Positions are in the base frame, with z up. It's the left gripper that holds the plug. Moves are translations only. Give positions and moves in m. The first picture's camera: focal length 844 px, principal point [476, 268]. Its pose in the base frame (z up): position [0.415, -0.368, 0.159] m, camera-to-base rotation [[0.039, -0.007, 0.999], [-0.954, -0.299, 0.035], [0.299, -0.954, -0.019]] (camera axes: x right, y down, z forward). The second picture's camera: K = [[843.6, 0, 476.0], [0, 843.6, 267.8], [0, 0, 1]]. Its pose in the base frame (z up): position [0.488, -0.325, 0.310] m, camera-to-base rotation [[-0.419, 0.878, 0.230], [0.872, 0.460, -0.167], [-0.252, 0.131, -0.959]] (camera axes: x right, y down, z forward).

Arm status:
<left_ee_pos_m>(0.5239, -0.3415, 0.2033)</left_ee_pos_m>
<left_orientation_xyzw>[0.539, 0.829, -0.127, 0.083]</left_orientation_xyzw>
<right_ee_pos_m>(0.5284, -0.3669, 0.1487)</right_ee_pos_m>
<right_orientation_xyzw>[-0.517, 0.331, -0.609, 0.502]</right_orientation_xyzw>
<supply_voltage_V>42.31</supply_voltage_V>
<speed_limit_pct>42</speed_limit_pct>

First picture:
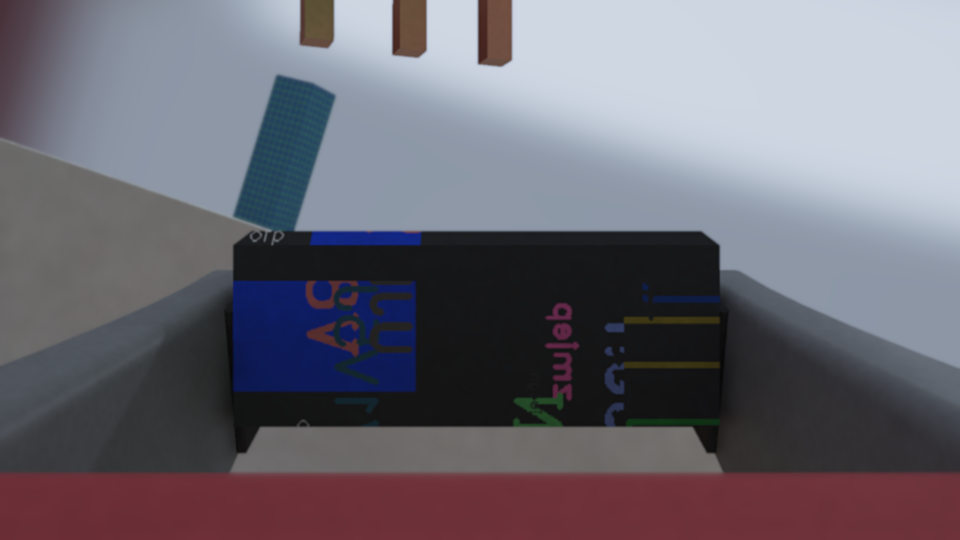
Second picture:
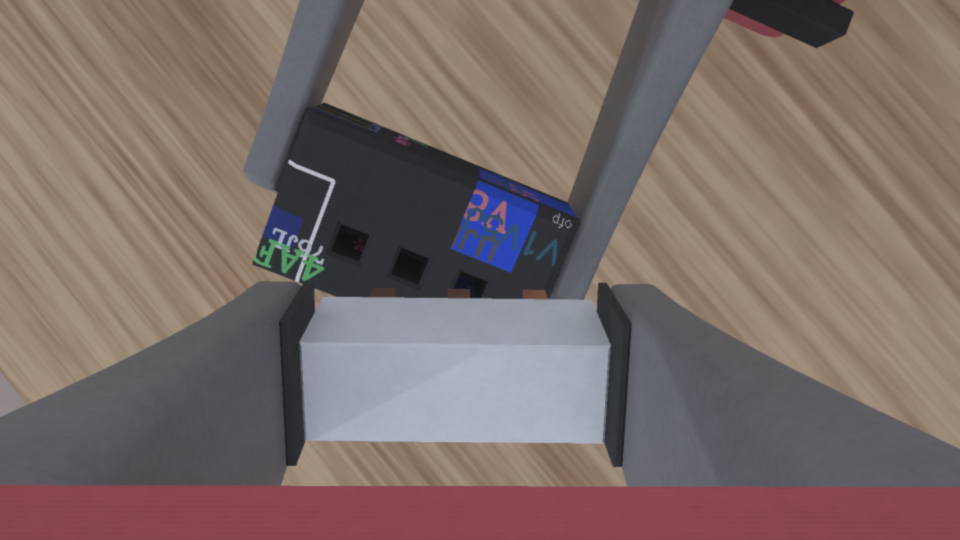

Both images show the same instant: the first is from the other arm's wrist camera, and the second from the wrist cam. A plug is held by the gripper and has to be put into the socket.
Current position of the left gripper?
(0.5239, -0.3415, 0.2033)
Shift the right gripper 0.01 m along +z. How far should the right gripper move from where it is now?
(0.0000, 0.0000, 0.0100)
